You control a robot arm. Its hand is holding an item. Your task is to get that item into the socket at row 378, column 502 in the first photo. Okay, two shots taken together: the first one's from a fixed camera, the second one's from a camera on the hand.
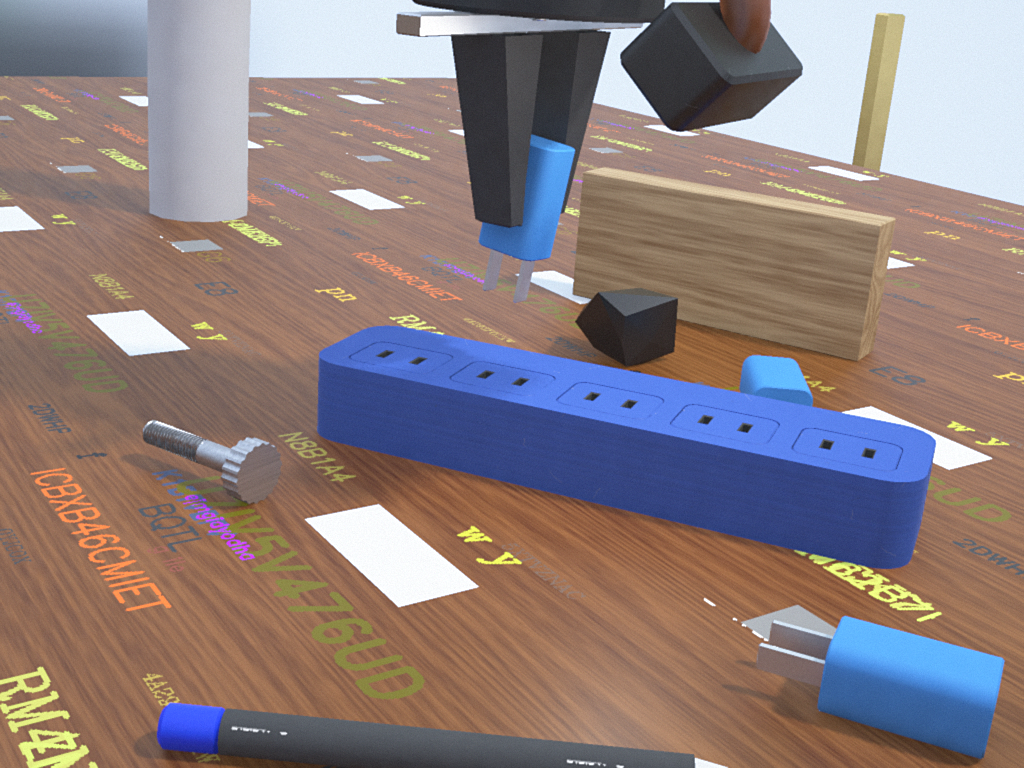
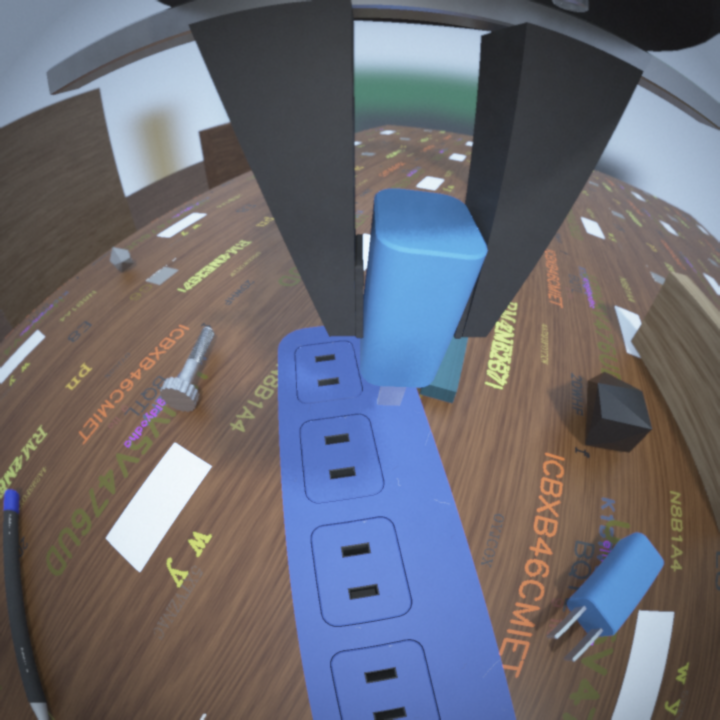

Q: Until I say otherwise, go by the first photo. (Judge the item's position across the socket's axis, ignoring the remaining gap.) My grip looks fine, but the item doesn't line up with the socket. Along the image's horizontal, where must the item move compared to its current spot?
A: To the right of it.

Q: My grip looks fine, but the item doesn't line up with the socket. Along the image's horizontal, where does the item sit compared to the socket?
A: To the left of it.

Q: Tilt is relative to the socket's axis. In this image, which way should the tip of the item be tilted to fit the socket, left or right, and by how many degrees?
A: Right, 8 degrees

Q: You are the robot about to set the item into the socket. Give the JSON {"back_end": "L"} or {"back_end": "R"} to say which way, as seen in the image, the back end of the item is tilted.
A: {"back_end": "R"}

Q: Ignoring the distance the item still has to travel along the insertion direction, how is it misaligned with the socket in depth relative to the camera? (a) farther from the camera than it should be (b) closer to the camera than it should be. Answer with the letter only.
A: a

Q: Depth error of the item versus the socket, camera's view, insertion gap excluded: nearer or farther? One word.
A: farther

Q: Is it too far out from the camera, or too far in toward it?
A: Too far out from the camera, 18.3 mm.
